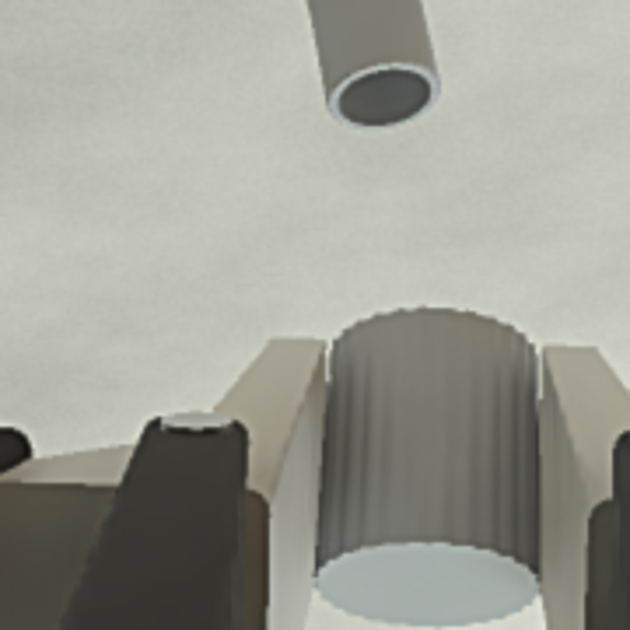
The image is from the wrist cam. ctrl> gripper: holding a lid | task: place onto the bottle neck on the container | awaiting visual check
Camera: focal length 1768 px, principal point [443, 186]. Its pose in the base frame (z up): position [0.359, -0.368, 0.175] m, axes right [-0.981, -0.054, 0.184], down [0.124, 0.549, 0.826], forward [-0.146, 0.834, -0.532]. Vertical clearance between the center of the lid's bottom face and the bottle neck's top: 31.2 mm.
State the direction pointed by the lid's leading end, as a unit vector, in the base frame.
[-0.21, 0.01, -0.98]

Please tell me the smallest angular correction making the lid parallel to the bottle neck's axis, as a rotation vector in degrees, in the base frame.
[-1, -12, 0]

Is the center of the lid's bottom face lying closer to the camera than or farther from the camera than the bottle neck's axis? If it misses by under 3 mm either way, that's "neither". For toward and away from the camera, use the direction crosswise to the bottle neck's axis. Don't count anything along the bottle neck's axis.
neither

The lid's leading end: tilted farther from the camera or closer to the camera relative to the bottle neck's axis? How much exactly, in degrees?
Farther, 3°

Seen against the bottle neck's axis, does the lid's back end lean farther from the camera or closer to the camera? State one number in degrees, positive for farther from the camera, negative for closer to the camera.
-3
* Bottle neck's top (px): [384, 98]
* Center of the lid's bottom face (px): [433, 360]
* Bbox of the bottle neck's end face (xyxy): [327, 62, 441, 132]
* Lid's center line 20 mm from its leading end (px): [427, 562]
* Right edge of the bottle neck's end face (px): [441, 86]
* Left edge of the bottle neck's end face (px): [327, 109]
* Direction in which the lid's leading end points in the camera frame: [0.02, -0.83, 0.56]
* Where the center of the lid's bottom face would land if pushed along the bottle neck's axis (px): [378, 94]
